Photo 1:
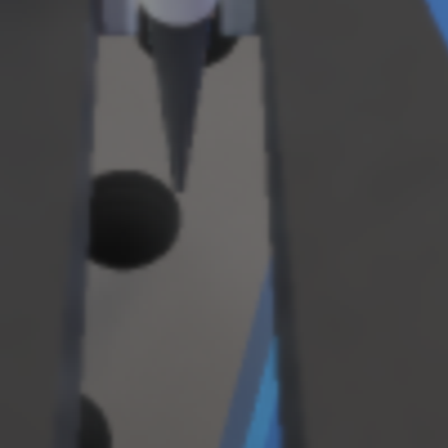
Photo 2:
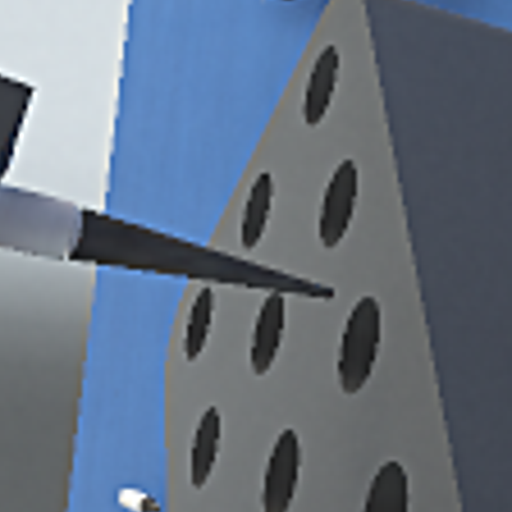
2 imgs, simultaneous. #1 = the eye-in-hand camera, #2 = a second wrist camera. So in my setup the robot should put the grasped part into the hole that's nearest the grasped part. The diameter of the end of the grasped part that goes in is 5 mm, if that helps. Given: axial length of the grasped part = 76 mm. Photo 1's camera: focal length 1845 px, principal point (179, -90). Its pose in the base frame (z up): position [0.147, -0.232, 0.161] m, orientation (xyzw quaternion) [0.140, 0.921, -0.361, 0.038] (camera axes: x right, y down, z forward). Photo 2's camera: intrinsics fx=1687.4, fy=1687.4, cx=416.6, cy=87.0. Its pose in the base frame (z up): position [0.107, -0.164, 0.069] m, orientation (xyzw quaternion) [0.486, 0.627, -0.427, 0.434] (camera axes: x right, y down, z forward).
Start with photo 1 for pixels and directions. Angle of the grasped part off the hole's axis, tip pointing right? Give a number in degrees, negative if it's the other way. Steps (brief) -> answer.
Tip at (179, 188)
20 mm back along its center line: (179, 46)
If it were straight, that would be at (179, 52)
The difference has a component of 0.1 px right
At about 13.36 px/mm, that's 0.1 / 13.36 = 0.0 mm
Its back end leans asin(0.0 / 20) = 0° that way
Final answer: 0
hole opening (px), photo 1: (124, 218)
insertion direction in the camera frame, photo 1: [0.00, 0.63, 0.78]
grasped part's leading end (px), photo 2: (331, 294)
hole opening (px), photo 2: (359, 345)
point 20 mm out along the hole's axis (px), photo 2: (165, 303)
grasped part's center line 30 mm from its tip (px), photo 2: (27, 221)
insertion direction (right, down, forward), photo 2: [0.90, 0.25, 0.36]
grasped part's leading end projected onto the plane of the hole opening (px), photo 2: (375, 304)
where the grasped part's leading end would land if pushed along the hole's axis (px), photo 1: (179, 216)

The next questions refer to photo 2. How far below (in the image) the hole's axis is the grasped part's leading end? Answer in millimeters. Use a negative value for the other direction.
-4.3

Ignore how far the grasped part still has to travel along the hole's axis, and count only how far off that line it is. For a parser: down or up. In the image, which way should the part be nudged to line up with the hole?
down

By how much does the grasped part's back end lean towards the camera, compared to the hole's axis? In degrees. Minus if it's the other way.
-1

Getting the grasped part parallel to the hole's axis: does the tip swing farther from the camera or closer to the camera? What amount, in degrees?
farther, 1°
